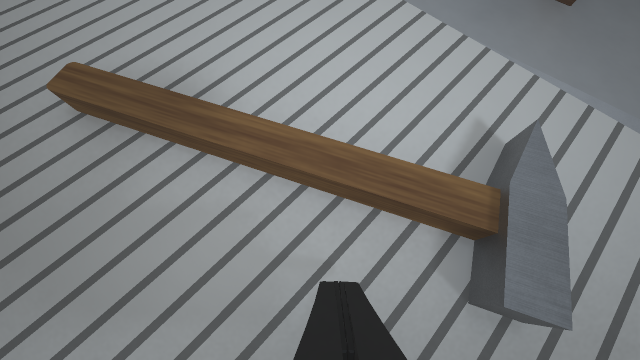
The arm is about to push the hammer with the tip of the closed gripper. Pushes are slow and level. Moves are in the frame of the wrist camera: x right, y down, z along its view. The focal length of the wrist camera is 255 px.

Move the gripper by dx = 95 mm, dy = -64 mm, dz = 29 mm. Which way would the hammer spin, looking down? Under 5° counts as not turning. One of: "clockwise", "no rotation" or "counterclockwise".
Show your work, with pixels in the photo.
The push goes from (338, 285) to (507, 148).
In the photo, it goes mostly right.
The center of mass is at (474, 214).
The push's line passes above the center of mass.
Pushing right, above the center of mass, turns it clockwise.
Answer: clockwise
